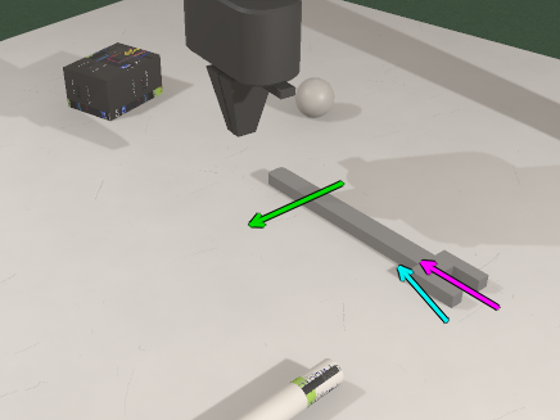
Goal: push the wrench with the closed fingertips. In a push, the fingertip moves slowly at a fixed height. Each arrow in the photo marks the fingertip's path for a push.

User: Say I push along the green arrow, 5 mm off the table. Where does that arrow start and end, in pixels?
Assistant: From (341, 183) to (251, 224)

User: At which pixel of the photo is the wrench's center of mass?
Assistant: (371, 232)

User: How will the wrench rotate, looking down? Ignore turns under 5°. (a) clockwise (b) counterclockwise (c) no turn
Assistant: b
